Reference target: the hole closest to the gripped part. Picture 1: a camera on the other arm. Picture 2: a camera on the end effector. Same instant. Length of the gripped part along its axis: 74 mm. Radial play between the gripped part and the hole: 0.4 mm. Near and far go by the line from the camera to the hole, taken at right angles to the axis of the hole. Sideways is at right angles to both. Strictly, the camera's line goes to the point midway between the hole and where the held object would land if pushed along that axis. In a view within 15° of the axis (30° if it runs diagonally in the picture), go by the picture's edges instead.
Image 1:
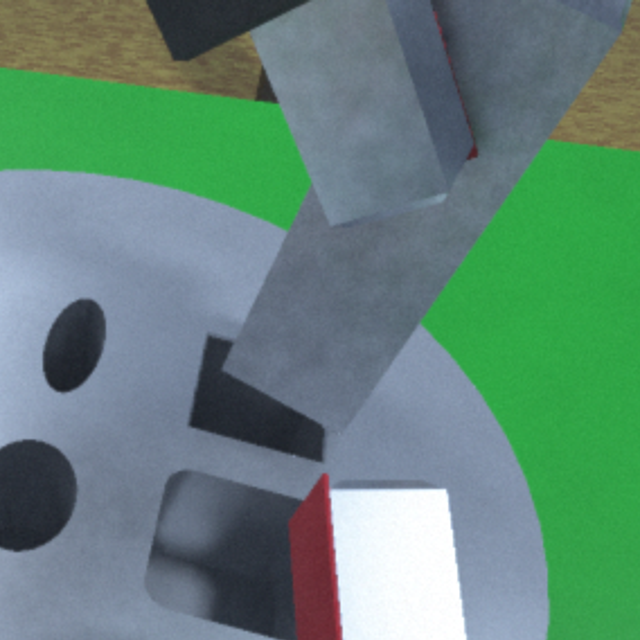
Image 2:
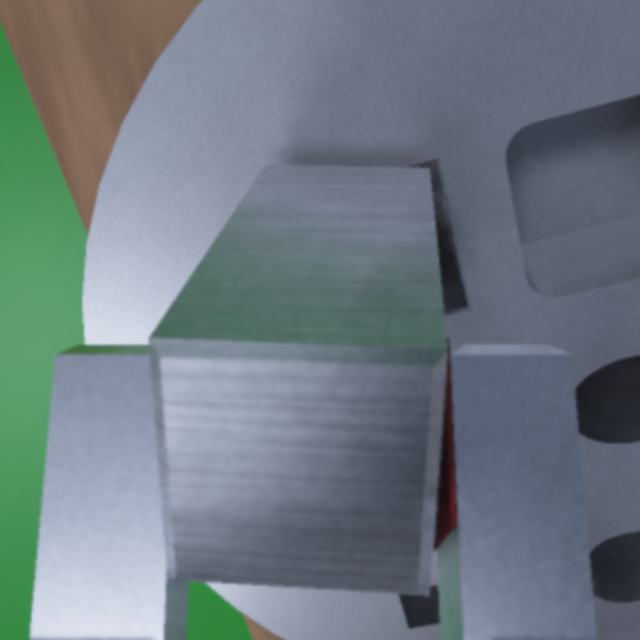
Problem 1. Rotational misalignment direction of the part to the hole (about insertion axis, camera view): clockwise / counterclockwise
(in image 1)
clockwise
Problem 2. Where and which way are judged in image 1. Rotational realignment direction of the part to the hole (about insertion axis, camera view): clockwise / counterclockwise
counterclockwise
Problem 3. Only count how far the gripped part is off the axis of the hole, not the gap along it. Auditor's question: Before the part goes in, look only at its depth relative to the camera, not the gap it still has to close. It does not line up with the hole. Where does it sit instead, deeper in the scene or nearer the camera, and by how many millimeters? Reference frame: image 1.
Deeper in the scene, 5.0 mm
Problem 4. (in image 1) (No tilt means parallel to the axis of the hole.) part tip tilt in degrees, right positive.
-3
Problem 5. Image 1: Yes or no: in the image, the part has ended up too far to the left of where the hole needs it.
No
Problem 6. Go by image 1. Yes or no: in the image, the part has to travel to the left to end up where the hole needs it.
Yes
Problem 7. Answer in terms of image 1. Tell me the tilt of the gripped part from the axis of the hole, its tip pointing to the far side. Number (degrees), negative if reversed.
-3
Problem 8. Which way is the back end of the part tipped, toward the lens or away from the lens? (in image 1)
Away from the lens
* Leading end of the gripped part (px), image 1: (300, 369)
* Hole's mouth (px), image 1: (263, 394)
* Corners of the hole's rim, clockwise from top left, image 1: (209, 333), (331, 366), (322, 461), (189, 425)
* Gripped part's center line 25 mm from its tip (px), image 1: (361, 264)
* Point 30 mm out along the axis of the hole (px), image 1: (319, 272)
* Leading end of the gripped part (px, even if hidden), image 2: (346, 243)
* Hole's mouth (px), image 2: (377, 256)
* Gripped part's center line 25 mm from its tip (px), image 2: (334, 295)
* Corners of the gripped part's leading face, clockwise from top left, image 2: (274, 170), (421, 174), (413, 312), (276, 307)
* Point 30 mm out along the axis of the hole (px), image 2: (383, 331)
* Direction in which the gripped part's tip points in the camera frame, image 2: [0.09, -0.44, 0.89]
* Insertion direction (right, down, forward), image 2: [0.03, -0.49, 0.87]
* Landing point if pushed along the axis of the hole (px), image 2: (346, 233)
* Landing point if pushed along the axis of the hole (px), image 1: (291, 387)
